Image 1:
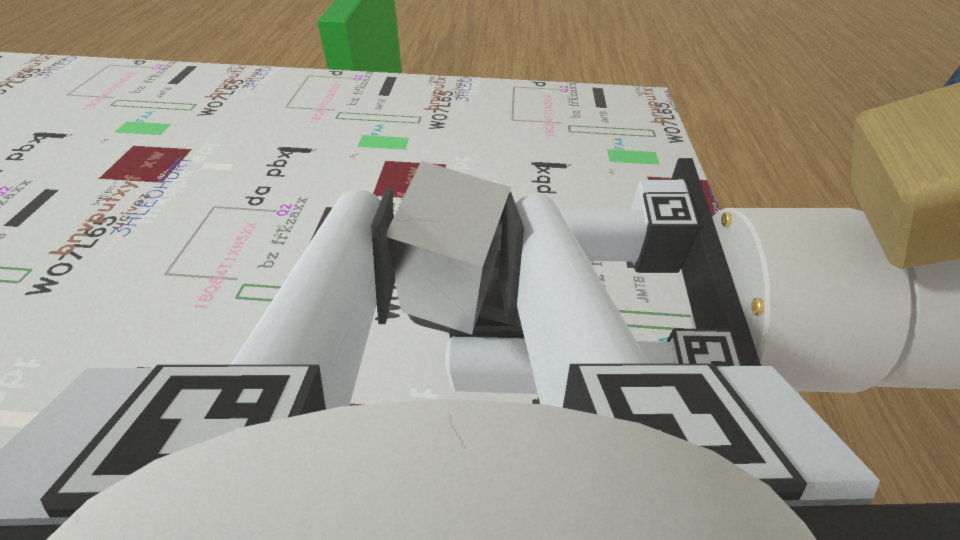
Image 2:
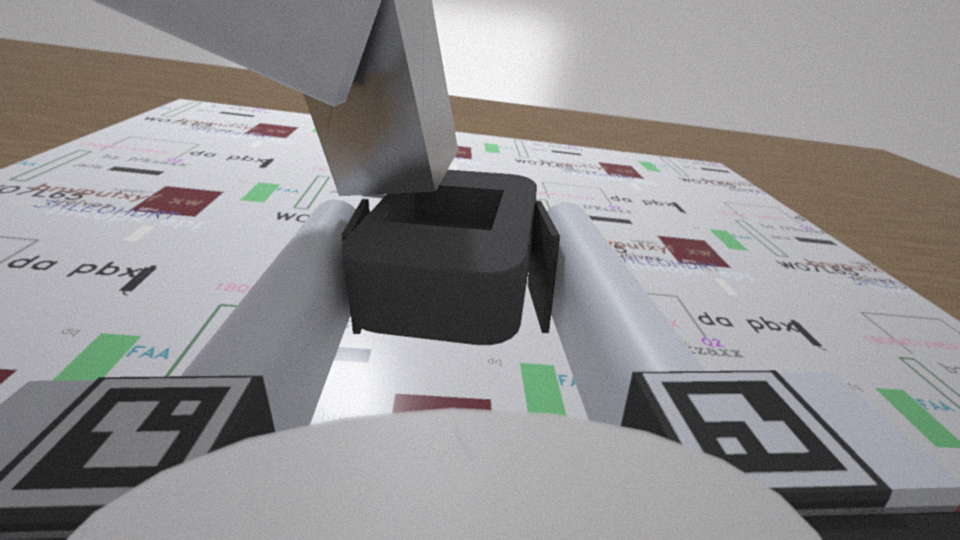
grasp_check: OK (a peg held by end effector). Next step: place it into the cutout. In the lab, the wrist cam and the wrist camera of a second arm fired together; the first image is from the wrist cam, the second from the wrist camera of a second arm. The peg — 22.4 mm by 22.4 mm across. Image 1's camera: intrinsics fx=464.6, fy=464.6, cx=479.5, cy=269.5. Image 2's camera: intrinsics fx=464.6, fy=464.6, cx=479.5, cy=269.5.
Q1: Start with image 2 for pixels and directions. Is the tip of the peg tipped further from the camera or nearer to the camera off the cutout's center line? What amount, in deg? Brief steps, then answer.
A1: Tip at (402, 171)
20 mm back along its center line: (379, 83)
If it were straight, that would be at (395, 80)
The difference has a component of 0.9 px nearer to the camera
At about 0.83 px/mm, that's 0.9 / 0.83 = 1.1 mm
Its rear end leans asin(1.1 / 20) = 3° that way, so its tip points further from the camera
Answer: further, 3°

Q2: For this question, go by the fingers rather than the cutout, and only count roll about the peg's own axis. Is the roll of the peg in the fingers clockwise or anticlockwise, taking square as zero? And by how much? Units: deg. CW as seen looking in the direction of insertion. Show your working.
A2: Across its tip, its midline runs from (358, 174) to (447, 169)
Square in the fingers, that would run from (354, 181) to (449, 162)
So it's rolled about 19° clockwise
Answer: clockwise, 19°

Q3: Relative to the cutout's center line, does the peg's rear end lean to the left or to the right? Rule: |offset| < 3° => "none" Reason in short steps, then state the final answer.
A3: Tip at (402, 171)
20 mm back along its center line: (379, 83)
If it were straight, that would be at (395, 80)
The difference has a component of 16.0 px to the left
At about 4.81 px/mm, that's 16.0 / 4.81 = 3.3 mm
Its rear end leans asin(3.3 / 20) = 9° that way, so its tip points to the right
Answer: left

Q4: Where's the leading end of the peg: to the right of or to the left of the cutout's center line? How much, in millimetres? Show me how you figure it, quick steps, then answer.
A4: Tip at (402, 171), cutout at (448, 204)
Gap along the axis ≈ 4.6 mm
Pushed straight in, it lands at (403, 190)
Its miss has a component of 44.2 px to the left
Scale that way ≈ 4.33 px/mm
Offset = 44.2 / 4.33 = 10.2 mm
Answer: left, 10.2 mm

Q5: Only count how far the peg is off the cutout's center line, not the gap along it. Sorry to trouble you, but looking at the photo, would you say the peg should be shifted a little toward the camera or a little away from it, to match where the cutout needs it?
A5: toward

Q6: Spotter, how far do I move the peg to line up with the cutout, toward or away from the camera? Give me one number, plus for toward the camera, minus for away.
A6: +9.3 mm
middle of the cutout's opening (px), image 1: (478, 273)
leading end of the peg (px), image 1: (448, 291)
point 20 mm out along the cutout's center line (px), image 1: (479, 233)
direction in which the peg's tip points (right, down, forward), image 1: [-0.07, 0.45, 0.89]
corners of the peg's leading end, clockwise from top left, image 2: (375, 156), (458, 150), (435, 191), (339, 196)
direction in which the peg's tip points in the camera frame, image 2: [0.14, 0.81, 0.57]
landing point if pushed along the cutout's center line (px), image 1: (449, 299)

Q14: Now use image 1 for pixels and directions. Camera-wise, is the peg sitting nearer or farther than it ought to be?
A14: nearer

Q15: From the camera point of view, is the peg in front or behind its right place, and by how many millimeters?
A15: In front, 9.8 mm
